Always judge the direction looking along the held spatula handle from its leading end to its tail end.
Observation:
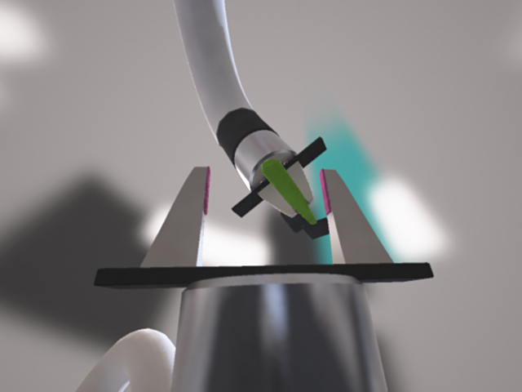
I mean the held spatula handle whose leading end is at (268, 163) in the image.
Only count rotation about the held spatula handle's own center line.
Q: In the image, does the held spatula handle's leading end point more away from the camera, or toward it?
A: toward

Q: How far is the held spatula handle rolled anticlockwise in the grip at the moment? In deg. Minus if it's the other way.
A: -19.7
